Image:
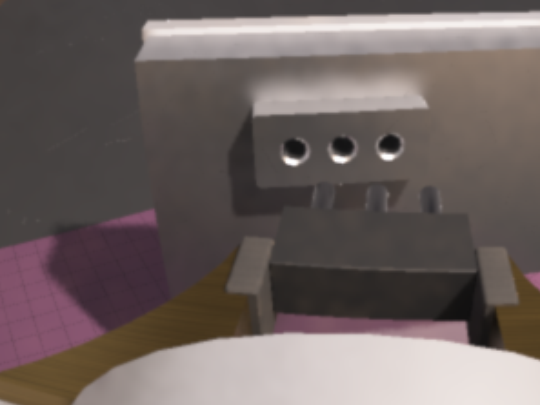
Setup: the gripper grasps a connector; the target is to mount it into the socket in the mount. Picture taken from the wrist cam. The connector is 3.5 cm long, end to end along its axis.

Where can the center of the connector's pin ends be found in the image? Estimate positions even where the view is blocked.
(377, 192)
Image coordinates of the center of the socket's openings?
(343, 148)
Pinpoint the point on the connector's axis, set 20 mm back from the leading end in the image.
(374, 245)
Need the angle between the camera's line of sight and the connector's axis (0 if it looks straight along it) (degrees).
33 deg
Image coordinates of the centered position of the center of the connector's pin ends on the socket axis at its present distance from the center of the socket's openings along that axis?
(352, 183)
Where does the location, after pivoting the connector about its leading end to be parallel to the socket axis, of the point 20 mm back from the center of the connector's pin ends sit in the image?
(394, 243)
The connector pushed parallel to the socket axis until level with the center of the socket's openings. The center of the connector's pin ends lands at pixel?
(365, 158)
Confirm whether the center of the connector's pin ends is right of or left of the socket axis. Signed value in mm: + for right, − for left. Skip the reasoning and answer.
5
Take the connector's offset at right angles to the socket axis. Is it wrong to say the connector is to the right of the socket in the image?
No
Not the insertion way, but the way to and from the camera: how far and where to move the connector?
4 mm closer to the camera
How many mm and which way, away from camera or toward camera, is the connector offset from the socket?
4 mm away from the camera.
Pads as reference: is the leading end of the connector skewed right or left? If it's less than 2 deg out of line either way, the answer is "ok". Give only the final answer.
ok
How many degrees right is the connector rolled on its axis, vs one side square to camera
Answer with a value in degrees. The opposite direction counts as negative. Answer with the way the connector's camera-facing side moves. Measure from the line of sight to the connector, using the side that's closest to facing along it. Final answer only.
-1
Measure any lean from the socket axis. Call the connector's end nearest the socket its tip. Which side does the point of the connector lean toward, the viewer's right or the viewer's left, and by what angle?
The viewer's right, 12°
